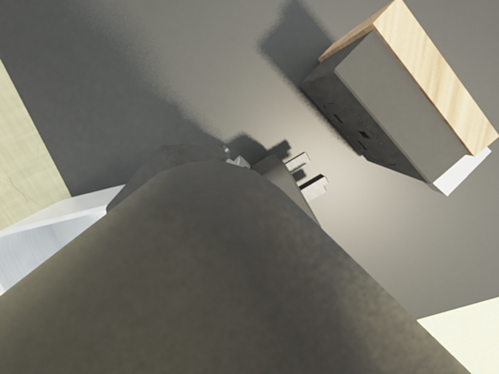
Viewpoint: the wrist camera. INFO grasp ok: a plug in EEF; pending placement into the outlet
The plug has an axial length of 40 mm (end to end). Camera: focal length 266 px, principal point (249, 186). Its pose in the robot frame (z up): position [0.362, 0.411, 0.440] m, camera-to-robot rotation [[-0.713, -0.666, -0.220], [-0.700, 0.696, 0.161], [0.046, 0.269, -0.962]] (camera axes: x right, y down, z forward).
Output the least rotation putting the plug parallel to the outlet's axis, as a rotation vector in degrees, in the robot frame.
[-1, 0, 15]

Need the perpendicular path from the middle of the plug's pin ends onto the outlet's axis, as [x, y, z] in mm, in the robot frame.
[3.8, 0.0, 2.6]

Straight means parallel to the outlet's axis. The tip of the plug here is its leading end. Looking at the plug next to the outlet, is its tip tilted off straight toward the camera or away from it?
Its tip is tilted off away from the camera.

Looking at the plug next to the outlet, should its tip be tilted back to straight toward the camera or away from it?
Its tip should be tilted back toward the camera.

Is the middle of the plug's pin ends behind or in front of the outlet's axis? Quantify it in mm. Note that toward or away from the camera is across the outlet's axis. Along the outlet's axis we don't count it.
Behind, 3.8 mm

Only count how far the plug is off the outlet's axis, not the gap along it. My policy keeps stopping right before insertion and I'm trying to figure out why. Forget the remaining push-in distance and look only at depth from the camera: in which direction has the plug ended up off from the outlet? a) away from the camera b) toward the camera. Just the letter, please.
a

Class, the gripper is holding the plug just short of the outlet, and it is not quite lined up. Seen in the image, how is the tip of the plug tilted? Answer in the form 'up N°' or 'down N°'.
down 13°

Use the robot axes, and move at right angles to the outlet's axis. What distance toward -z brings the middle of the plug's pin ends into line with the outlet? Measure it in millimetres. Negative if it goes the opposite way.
-2.6

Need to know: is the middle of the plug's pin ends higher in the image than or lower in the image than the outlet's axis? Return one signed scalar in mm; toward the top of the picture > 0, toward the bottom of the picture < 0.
-2.6

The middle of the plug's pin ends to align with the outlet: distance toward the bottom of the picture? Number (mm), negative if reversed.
-2.6
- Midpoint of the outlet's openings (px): (357, 133)
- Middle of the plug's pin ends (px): (320, 174)
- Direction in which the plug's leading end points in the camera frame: [0.86, -0.51, -0.09]
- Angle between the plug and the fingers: 89°
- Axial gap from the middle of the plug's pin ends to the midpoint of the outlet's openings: 29.3 mm
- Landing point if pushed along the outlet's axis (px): (359, 138)
